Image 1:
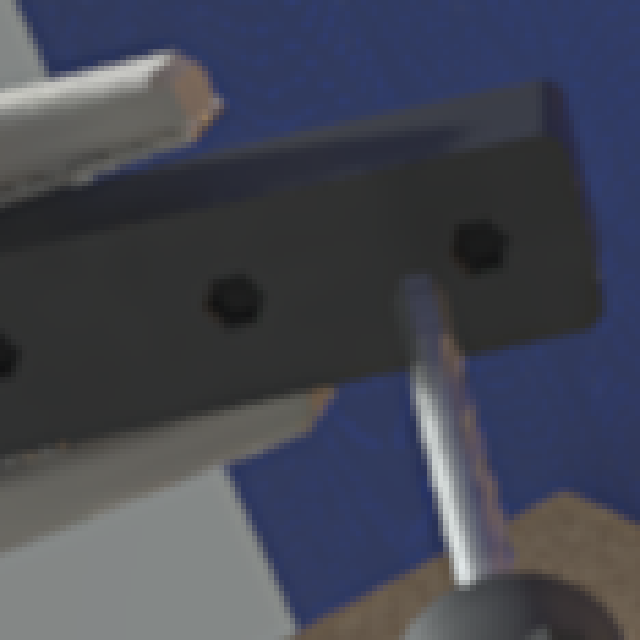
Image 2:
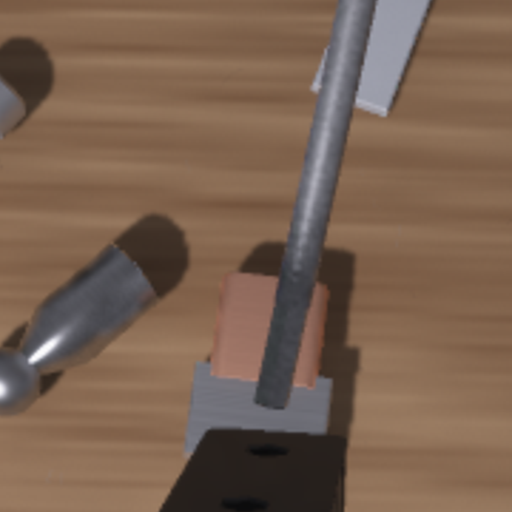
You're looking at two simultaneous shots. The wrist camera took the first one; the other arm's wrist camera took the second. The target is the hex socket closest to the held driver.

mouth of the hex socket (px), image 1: [480, 248]
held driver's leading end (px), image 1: [418, 294]
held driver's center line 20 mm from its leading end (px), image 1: [451, 428]
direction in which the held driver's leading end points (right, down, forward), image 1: [-0.19, -0.54, 0.82]
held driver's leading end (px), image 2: [270, 405]
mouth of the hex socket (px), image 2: [267, 450]
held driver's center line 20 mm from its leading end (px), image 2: [314, 201]
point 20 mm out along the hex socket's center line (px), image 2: [274, 251]
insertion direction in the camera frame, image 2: [-0.03, 0.97, 0.24]
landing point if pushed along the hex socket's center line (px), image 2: [268, 463]
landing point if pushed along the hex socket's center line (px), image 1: [421, 269]

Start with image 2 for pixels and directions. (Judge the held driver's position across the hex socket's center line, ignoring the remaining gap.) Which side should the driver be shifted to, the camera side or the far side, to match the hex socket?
The far side, 4.5 mm.

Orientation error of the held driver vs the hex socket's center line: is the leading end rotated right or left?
left

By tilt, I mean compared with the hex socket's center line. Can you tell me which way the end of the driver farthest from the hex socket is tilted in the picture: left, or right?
Right

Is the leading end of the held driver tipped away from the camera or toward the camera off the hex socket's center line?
toward

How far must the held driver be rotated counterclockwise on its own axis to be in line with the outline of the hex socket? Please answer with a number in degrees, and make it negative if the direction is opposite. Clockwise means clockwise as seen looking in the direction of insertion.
5

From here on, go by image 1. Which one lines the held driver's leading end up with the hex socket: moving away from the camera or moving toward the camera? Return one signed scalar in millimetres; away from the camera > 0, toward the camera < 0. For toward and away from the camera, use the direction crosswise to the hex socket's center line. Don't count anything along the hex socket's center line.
-2.0

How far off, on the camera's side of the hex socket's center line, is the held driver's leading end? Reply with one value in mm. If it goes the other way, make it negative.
-2.0

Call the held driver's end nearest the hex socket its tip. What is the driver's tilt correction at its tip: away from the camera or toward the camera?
The tip needs 7° away from the camera.

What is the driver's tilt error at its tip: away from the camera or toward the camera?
The tip is off by 7° toward the camera.
